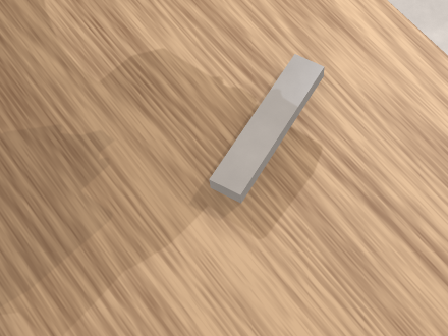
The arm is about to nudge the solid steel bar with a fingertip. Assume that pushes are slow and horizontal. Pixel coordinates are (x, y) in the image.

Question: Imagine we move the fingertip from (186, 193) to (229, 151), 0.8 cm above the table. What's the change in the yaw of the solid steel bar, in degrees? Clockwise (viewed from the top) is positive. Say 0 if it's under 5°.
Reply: 0
